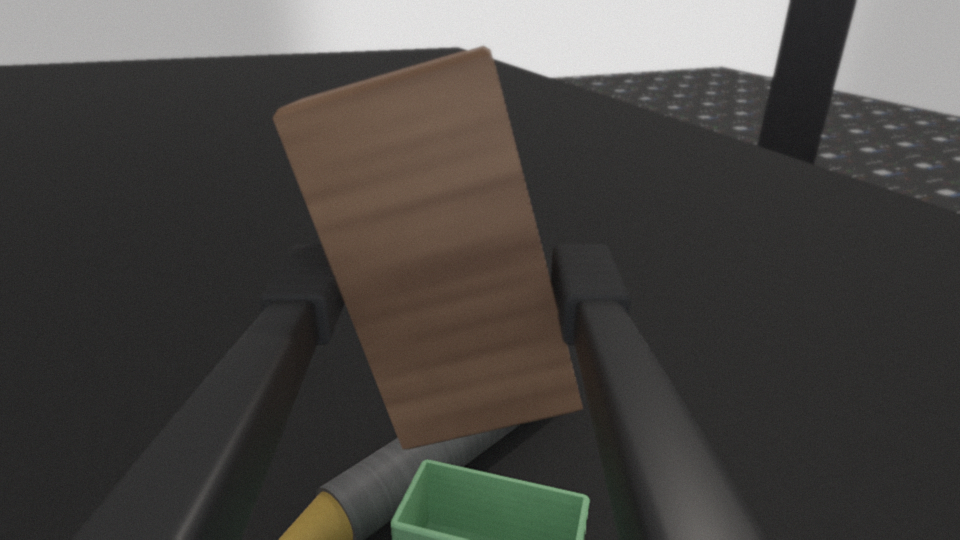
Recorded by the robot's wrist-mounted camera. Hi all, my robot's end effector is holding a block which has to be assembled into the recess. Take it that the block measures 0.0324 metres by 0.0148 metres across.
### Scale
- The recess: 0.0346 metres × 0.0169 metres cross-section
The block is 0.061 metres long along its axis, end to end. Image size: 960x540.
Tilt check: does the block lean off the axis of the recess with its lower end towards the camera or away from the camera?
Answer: Towards
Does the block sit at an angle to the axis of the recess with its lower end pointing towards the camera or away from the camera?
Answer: Towards
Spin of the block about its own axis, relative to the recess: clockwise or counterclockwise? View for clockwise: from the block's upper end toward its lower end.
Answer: Counterclockwise
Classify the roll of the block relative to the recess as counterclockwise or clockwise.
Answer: Counterclockwise
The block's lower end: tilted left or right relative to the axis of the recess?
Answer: Right
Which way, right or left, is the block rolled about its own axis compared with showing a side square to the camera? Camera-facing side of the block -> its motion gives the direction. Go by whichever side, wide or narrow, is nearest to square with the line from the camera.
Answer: Left
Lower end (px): (492, 409)
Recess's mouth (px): (492, 509)
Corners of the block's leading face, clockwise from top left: (417, 407), (569, 372), (578, 411), (409, 449)
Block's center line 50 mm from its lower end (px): (409, 148)
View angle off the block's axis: 57°
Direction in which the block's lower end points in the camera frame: [0.27, 0.90, 0.35]
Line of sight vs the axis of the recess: 43°
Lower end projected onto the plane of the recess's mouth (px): (489, 508)
